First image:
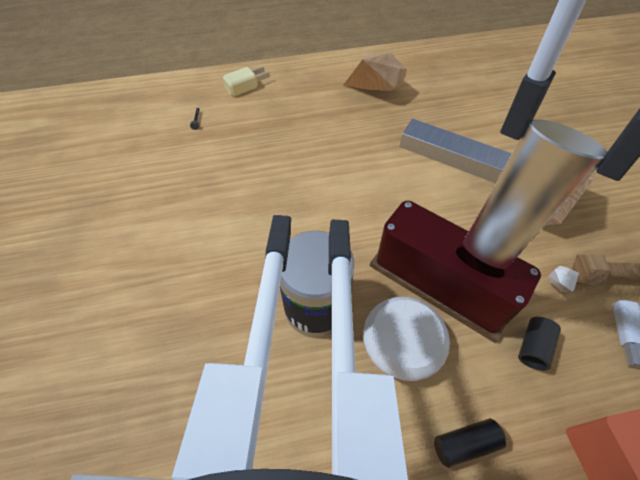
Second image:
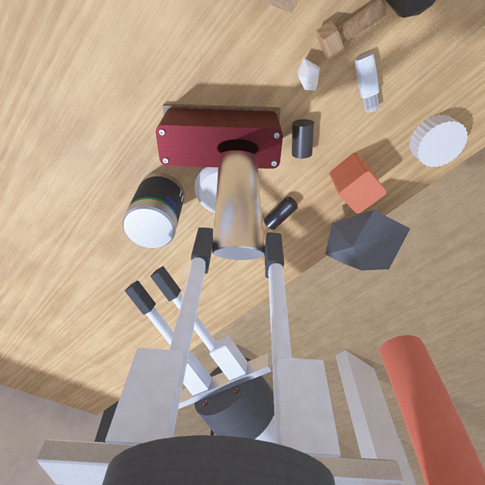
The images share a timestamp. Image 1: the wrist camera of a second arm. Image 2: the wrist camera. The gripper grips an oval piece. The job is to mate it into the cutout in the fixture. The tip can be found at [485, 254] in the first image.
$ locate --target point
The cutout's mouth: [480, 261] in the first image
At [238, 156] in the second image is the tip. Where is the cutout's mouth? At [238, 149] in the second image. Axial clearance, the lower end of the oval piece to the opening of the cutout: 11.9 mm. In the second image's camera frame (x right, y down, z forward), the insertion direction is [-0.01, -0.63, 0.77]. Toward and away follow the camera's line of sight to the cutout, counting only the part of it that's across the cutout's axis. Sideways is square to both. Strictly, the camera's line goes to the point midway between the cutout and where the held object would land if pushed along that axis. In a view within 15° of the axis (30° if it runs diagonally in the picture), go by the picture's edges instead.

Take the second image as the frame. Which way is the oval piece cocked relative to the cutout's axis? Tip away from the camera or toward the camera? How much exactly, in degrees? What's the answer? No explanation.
toward, 6.8°

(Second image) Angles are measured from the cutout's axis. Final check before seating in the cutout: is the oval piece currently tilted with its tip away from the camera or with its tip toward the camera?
It is tilted with its tip 6.8° toward the camera.

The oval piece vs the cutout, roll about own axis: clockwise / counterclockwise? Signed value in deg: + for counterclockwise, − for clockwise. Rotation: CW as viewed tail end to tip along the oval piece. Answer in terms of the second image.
-2.1

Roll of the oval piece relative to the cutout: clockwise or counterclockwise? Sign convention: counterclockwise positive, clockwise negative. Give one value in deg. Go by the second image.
-2.1

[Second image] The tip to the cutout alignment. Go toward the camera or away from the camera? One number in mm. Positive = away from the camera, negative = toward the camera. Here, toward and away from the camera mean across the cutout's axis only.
-1.9

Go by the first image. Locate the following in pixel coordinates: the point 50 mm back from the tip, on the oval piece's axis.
[513, 214]

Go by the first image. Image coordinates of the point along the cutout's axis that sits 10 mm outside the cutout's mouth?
[485, 253]

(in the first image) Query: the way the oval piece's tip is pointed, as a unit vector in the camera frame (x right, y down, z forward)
[0.07, 0.46, 0.88]

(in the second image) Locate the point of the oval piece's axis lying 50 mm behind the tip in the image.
[238, 192]

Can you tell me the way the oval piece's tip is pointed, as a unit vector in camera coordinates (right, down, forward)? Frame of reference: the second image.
[-0.02, -0.72, 0.69]

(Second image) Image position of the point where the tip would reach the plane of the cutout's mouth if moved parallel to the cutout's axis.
[238, 151]

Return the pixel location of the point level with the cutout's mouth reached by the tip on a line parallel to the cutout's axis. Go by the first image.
[479, 263]

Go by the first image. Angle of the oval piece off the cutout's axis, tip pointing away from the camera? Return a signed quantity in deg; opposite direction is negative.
6.7
